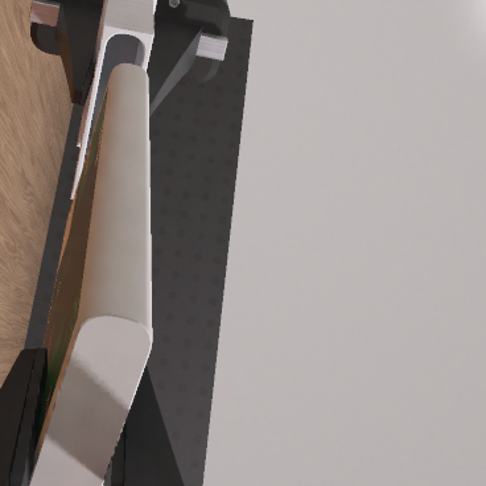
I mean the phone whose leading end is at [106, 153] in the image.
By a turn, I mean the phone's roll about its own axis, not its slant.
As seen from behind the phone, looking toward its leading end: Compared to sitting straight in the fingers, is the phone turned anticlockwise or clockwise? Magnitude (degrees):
15° clockwise
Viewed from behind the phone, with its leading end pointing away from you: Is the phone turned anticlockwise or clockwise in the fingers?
Clockwise
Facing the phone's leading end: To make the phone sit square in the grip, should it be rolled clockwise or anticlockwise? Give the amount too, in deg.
15° clockwise
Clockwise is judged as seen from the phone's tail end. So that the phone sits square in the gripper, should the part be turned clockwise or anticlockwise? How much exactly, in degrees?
15° anticlockwise
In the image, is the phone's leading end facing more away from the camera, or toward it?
Away
